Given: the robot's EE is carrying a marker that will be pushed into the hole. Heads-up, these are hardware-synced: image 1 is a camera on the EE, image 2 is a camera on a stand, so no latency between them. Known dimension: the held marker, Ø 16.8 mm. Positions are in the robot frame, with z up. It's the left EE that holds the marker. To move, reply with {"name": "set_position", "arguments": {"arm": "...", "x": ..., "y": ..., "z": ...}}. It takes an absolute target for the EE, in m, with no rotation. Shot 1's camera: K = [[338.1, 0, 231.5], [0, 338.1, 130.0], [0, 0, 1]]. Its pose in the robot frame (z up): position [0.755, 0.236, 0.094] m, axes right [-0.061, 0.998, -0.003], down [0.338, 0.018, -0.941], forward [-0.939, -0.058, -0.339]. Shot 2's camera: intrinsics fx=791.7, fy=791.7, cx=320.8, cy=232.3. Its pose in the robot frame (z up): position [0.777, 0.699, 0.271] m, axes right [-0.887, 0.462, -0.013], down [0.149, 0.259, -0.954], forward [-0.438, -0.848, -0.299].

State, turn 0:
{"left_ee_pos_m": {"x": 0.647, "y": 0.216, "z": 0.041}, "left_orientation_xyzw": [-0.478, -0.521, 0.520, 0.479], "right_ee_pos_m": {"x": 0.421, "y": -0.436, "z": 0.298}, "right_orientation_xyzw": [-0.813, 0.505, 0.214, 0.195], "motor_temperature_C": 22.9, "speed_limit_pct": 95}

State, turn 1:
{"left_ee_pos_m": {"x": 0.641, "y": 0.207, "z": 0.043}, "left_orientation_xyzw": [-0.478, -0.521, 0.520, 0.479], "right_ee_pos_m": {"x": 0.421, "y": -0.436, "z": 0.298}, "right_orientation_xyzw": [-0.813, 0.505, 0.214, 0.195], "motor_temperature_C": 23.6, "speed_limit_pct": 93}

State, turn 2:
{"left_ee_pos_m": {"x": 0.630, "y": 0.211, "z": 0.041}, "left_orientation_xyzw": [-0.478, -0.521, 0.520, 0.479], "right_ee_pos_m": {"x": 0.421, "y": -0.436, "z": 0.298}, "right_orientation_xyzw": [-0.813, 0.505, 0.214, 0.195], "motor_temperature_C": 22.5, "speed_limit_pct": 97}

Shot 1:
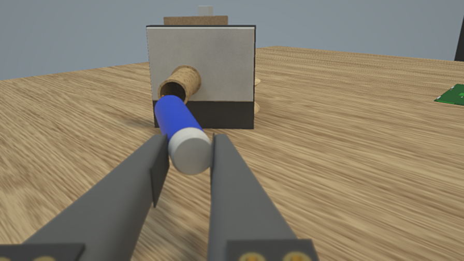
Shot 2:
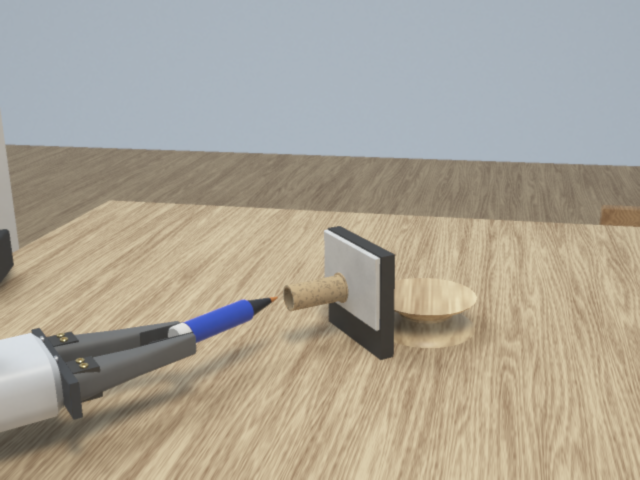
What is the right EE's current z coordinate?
0.298 m

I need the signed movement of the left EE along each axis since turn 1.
{"x": -0.011, "y": 0.004, "z": -0.002}

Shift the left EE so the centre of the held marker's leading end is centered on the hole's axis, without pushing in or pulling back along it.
{"name": "set_position", "arguments": {"arm": "left", "x": 0.630, "y": 0.215, "z": 0.040}}
